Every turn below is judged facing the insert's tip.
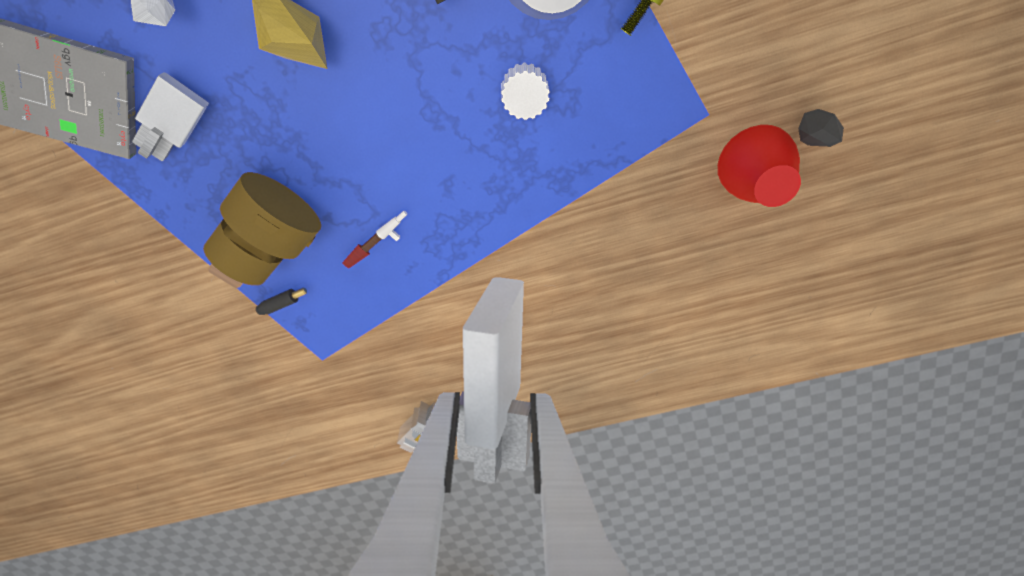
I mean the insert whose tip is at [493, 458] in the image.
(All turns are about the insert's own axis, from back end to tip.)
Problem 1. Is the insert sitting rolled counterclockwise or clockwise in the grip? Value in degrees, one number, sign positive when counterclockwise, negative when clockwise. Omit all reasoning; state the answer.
+13.7
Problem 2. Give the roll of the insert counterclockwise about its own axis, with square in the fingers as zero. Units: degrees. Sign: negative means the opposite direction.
+13.7
